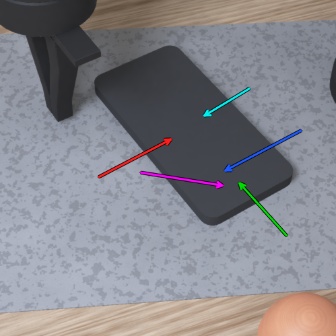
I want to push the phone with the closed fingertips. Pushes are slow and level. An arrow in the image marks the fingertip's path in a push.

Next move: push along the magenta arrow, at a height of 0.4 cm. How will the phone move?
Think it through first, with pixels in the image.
The push goes from [141, 172] to [222, 185].
In the image, it goes mostly right.
The center of mass is at [189, 128].
The push's line passes below the center of mass.
Pushing right, below the center of mass, turns it counterclockwise.
Answer: It slides, and turns counterclockwise by about 20° (seen from above).
